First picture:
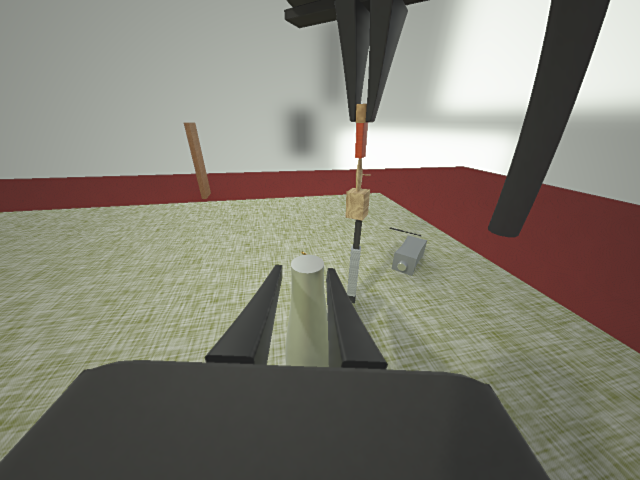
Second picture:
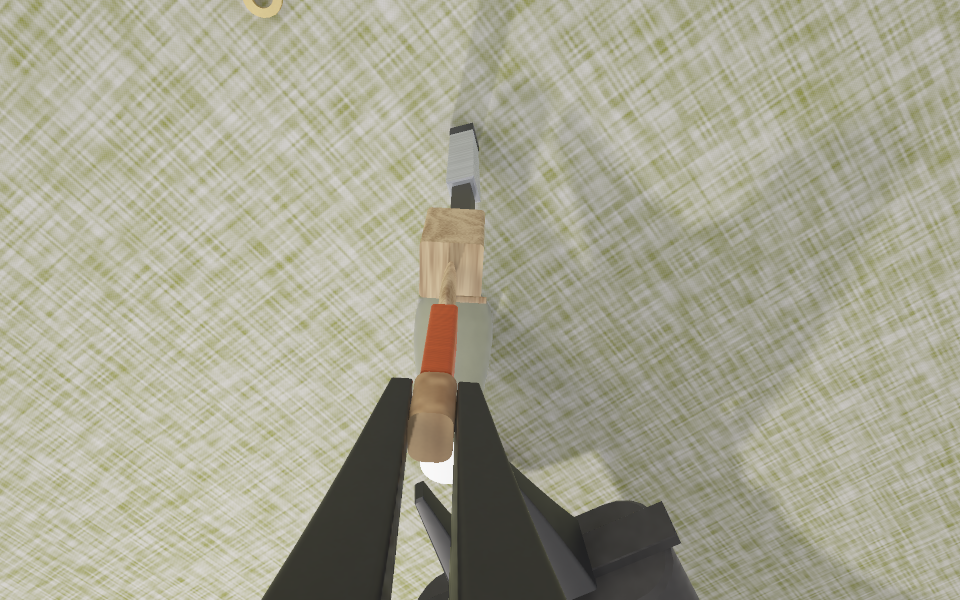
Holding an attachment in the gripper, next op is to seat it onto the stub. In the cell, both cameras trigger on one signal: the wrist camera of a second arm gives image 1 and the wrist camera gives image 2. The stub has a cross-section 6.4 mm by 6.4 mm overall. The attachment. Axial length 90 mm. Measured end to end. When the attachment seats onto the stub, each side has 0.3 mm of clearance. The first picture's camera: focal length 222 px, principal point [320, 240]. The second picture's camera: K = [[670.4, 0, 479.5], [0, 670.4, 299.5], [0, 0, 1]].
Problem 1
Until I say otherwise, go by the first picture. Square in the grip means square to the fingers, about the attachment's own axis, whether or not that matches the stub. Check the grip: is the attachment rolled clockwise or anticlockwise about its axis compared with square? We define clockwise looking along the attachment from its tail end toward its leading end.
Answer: Anticlockwise
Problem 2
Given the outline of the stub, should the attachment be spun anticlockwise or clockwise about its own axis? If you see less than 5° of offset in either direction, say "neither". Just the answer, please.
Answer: Anticlockwise
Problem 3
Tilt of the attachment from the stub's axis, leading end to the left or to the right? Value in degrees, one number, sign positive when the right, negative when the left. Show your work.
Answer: Leading end at [356, 216]
50 mm back along its center line: [360, 160]
If it were straight, that would be at [362, 160]
The difference has a component of 2.2 px to the left
At about 1.21 px/mm, that's 2.2 / 1.21 = 1.8 mm
Its tail end leans asin(1.8 / 50) = 2° that way, so its leading end points to the right
Final answer: 2
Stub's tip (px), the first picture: [359, 219]
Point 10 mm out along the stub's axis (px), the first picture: [360, 209]
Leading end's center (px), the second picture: [455, 234]
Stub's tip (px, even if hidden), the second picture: [462, 228]
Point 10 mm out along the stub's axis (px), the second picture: [462, 241]
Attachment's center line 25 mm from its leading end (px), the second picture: [450, 273]
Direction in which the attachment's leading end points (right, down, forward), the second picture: [0.02, -0.50, 0.87]
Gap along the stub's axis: 3.2 mm
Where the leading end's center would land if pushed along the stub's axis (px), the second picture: [455, 230]
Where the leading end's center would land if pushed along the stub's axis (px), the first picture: [356, 219]
